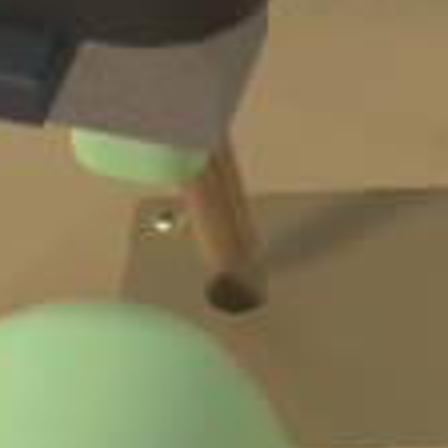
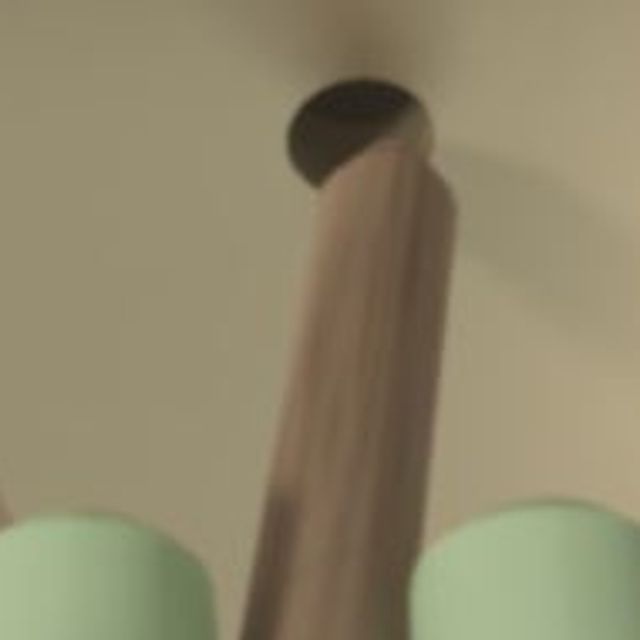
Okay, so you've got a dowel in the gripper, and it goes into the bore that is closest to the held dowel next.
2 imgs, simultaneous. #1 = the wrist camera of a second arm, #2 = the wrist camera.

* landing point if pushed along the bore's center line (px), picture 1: (238, 279)
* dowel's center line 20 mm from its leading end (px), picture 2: (359, 406)
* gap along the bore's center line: 2.5 mm
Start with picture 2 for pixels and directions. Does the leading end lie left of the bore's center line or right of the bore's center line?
right
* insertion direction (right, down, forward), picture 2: [0.04, -0.73, 0.68]
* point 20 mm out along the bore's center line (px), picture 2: (373, 376)
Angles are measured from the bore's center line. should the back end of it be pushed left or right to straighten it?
right
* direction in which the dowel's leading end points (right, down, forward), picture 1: [-0.01, 0.60, 0.80]
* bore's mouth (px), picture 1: (238, 289)
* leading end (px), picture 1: (235, 265)
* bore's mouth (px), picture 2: (360, 140)
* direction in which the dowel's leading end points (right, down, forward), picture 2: [0.17, -0.73, 0.66]
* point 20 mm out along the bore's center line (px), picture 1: (213, 178)
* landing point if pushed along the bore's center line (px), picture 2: (392, 132)
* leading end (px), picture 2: (395, 159)
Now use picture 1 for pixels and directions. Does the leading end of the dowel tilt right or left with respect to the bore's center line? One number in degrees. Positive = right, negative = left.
2
